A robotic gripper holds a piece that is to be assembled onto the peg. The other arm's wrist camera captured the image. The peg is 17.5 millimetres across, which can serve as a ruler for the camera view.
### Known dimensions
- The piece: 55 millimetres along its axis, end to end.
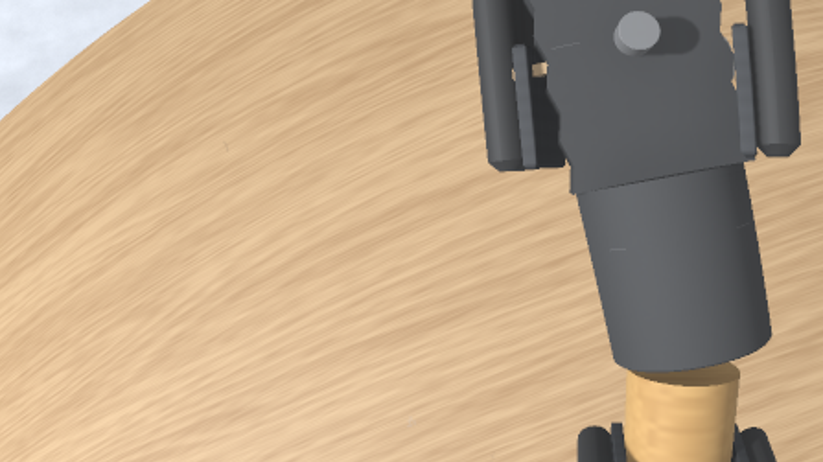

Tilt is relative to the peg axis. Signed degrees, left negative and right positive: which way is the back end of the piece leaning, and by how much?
-13°

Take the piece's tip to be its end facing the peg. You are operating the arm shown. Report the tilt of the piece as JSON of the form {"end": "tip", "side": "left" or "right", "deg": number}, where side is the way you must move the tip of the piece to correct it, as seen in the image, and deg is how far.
{"end": "tip", "side": "left", "deg": 13}

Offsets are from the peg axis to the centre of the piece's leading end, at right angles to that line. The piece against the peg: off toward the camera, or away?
toward the camera

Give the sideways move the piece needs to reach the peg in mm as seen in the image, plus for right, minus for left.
-1.1 mm

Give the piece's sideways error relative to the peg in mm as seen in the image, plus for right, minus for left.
+1.1 mm

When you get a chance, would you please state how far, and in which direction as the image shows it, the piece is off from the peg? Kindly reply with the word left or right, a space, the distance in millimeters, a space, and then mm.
right 1.1 mm
